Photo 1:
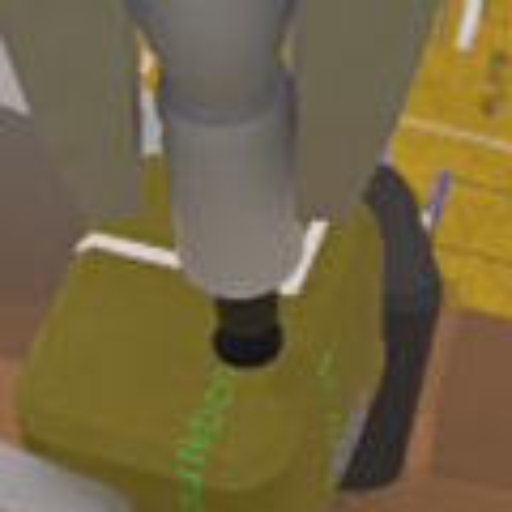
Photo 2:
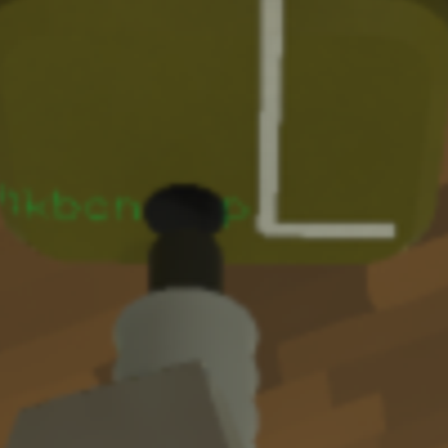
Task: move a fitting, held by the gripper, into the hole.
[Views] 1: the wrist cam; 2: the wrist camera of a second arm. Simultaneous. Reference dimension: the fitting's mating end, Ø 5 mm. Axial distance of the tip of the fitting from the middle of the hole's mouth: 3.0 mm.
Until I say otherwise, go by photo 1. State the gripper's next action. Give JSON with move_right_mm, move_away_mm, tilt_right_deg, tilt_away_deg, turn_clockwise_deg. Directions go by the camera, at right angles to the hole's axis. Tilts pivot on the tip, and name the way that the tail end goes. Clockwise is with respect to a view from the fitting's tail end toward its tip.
{"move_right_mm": -0.2, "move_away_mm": 0.1, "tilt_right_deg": 0, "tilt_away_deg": 0, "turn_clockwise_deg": 0}
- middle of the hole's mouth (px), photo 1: (248, 339)
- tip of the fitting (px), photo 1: (247, 311)
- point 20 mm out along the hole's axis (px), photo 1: (225, 128)
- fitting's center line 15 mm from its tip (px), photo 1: (230, 152)
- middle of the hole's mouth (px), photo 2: (185, 213)
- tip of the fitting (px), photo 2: (185, 252)
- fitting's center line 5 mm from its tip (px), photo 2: (185, 315)
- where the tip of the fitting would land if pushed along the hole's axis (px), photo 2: (185, 215)
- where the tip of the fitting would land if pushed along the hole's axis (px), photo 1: (250, 339)
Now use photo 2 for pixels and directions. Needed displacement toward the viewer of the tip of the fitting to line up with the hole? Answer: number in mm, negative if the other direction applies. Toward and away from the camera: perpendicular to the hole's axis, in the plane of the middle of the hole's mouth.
0.2
